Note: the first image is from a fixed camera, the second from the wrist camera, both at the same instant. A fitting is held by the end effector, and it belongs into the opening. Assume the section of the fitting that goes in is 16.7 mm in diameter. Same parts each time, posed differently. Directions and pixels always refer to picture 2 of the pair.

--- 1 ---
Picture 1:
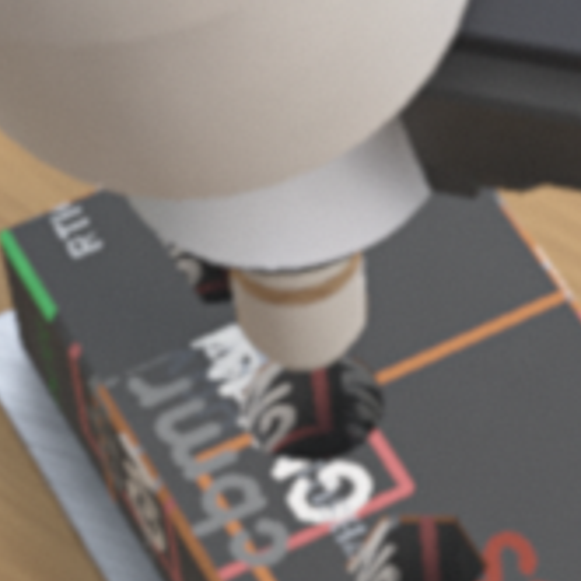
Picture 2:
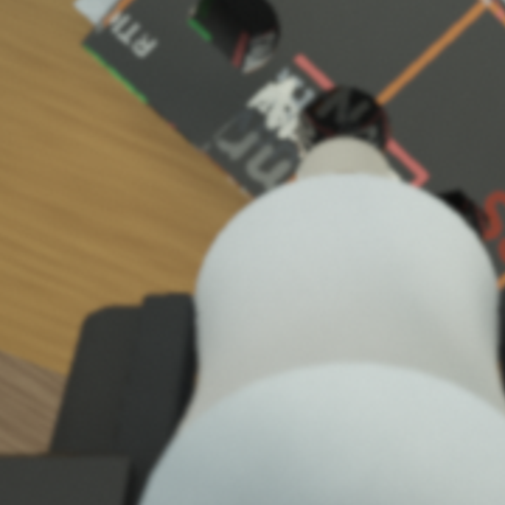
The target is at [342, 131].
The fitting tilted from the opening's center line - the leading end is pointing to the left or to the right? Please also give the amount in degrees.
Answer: 0°
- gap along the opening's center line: 16 mm

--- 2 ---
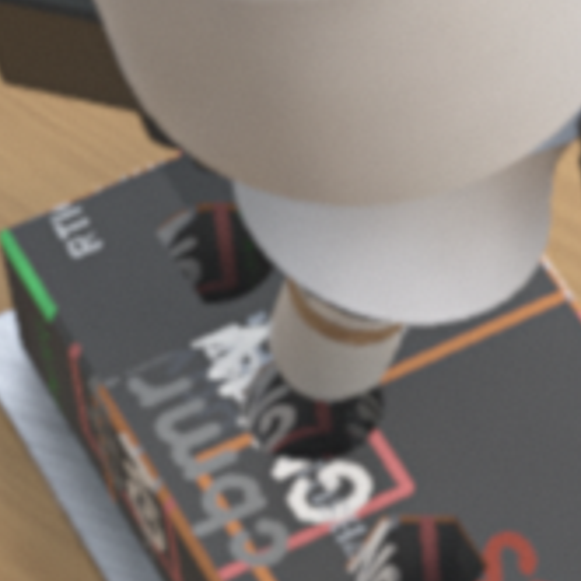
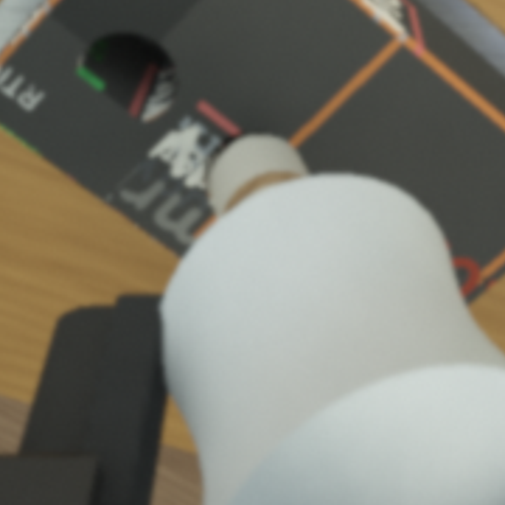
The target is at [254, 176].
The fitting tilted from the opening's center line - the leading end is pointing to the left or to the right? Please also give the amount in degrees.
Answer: 16° left
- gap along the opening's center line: 4 mm

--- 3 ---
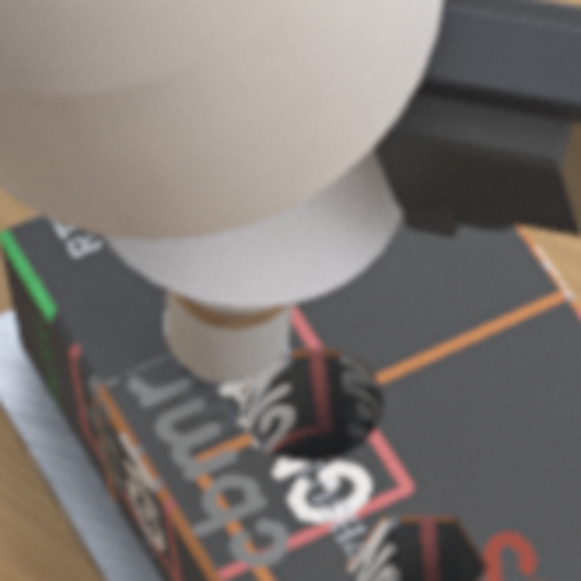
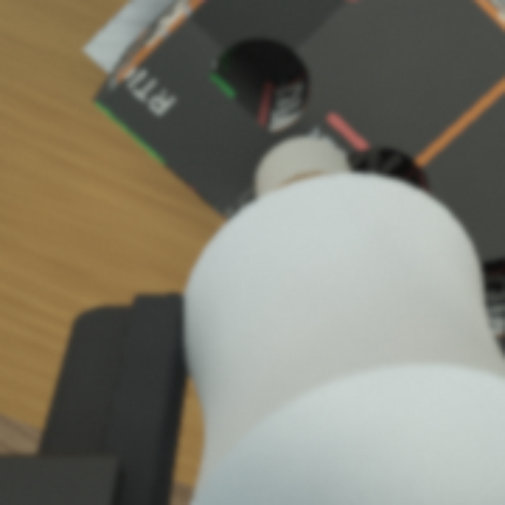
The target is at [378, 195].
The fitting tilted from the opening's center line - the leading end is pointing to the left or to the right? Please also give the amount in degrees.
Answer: 9° left
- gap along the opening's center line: 1 mm
